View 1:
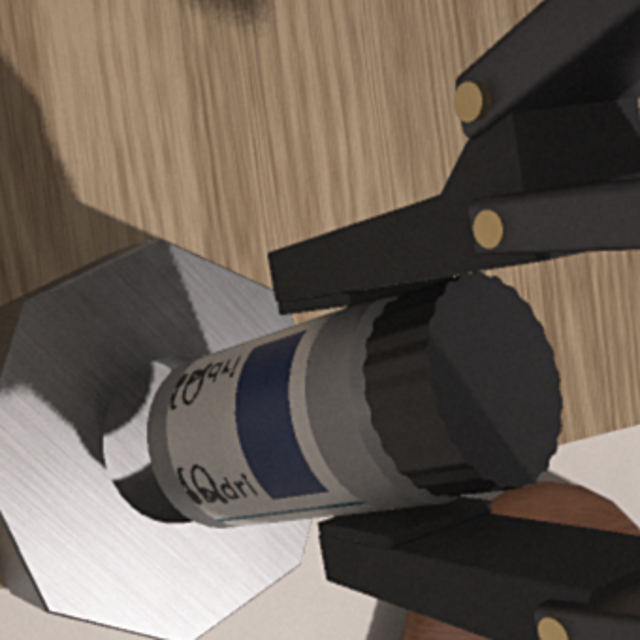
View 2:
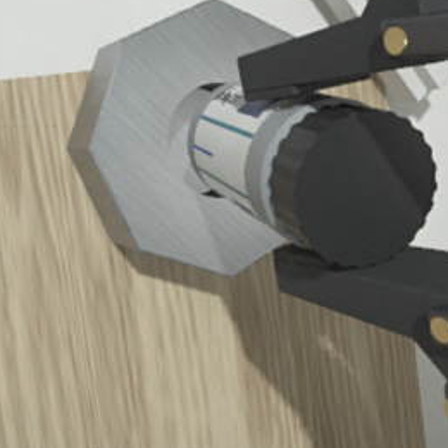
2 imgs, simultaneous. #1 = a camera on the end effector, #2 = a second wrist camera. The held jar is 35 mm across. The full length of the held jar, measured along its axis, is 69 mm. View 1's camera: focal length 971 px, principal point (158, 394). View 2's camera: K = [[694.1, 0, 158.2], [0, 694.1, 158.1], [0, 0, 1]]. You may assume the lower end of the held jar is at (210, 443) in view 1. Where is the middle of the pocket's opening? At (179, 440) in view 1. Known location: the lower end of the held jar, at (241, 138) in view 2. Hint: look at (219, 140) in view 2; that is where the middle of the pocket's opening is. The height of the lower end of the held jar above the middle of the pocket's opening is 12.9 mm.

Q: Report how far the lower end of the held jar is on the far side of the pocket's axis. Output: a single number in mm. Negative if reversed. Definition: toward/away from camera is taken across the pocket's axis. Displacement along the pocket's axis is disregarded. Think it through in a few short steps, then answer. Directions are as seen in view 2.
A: View 2: leading end at (241, 138), pocket at (219, 140)
View 1: leading end at (210, 443), pocket at (179, 440)
Let g be the gap along the axis, d the offset away from view 2's camera, and s the offset downward in view 2
s ≈ -0.3 mm
In view 2 it looks 6.3 mm out along the axis: 0.49 g + 0.87 d = 6.3
In view 1 it looks 6.4 mm out along the axis: 0.48 g - 0.87 d - 0.11 s = 6.4
Solving: g = 13.1 mm, d = -0.1 mm
Answer: -0.1
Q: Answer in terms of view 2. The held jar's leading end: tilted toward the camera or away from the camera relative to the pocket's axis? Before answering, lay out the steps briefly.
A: Leading end at (241, 138)
50 mm back along its center line: (322, 171)
If it were straight, that would be at (352, 134)
The difference has a component of 28.0 px toward the camera
At about 3.47 px/mm, that's 28.0 / 3.47 = 8.1 mm
Its back end leans asin(8.1 / 50) = 9° that way, so its leading end points away from the camera
Answer: Away
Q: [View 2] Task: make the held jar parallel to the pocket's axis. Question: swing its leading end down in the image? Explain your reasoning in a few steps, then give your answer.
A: Leading end at (241, 138)
50 mm back along its center line: (322, 171)
If it were straight, that would be at (352, 134)
The difference has a component of 35.9 px down in the image
At about 4.31 px/mm, that's 35.9 / 4.31 = 8.3 mm
Its back end leans asin(8.3 / 50) = 10° that way, so its leading end points up in the image
Answer: Yes
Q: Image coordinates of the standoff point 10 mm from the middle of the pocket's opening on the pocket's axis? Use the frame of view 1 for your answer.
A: (202, 441)
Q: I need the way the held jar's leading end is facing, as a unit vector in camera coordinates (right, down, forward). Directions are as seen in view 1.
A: [-0.59, 0.18, 0.79]
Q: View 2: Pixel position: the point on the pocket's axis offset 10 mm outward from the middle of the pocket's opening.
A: (236, 139)
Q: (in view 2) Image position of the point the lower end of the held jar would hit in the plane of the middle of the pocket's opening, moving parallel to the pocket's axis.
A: (219, 139)
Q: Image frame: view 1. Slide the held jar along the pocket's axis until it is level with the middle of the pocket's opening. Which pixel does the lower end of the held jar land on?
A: (180, 441)
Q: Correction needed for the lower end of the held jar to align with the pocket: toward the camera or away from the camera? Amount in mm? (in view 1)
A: Toward, 0.1 mm
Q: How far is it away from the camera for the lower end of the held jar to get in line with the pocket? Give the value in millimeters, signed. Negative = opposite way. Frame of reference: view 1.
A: -0.1
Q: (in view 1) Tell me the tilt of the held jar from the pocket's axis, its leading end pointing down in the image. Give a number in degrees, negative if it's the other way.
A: 11
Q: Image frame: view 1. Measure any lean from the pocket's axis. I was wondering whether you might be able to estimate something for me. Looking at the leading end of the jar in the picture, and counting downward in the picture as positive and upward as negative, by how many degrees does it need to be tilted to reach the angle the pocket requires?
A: -11°
